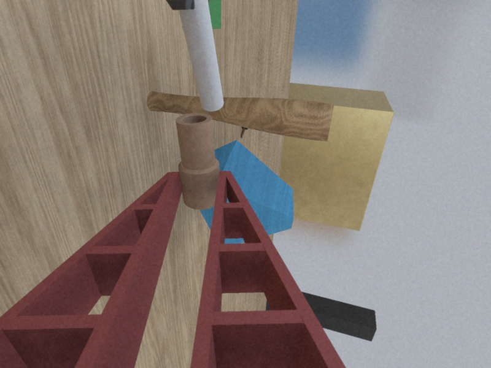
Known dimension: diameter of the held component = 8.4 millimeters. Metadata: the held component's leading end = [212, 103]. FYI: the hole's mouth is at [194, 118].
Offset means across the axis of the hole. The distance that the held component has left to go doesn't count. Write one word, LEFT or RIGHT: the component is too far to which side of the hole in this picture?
RIGHT
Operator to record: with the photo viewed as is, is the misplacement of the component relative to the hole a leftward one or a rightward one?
Rightward
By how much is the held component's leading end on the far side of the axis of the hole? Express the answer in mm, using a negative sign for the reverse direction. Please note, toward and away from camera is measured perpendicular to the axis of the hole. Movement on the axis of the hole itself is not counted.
1.8
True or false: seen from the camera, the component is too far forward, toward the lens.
False
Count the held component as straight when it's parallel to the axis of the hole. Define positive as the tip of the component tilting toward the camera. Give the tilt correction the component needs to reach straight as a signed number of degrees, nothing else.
24
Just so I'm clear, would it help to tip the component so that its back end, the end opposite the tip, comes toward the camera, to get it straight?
No
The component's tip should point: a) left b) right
a
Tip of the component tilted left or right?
Right
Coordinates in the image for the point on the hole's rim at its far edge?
[194, 114]
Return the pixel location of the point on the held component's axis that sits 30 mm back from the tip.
[196, 22]
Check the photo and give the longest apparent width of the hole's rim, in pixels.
24 px
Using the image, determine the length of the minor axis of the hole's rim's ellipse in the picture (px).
8 px
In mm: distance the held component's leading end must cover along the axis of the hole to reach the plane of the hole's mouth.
4.7 mm
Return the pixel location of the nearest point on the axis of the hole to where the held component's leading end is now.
[192, 106]
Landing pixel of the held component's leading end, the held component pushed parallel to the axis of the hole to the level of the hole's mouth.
[213, 116]
